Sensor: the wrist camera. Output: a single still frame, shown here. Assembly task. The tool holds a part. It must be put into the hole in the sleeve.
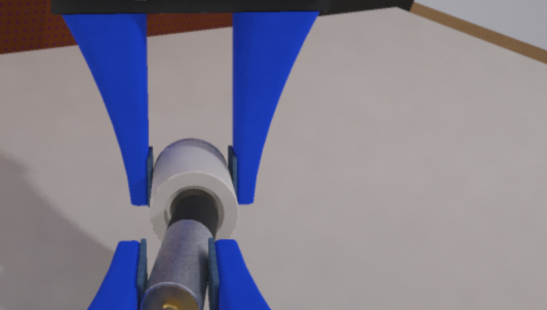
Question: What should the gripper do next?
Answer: Tilt the part's back end 9° right, pivoting on its tip. Then slide it straight in.
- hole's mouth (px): x=194, y=214
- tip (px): x=195, y=216
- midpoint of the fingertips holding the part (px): x=177, y=266
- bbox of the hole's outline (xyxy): [169, 190, 218, 236]
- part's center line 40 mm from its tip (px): x=177, y=287
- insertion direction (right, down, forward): [0.00, -0.18, 0.98]
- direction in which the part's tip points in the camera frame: [0.15, -0.18, 0.97]
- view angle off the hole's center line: 25°
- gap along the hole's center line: 1.6 mm
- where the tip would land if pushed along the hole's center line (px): x=195, y=214
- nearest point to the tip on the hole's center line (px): x=194, y=216
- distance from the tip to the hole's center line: 0.5 mm
